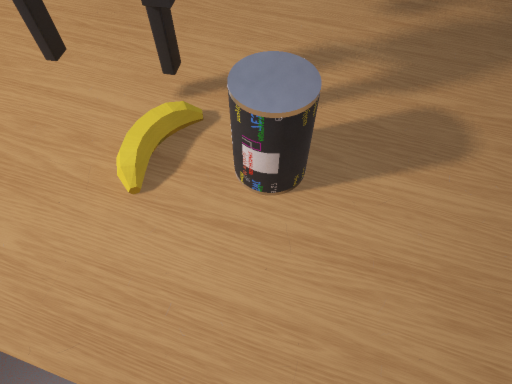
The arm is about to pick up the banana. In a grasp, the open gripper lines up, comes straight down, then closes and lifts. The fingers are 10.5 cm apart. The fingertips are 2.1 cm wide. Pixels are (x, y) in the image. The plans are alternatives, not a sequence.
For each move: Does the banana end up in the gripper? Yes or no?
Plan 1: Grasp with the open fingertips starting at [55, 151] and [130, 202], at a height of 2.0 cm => No
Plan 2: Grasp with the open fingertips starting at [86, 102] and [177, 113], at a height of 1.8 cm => No
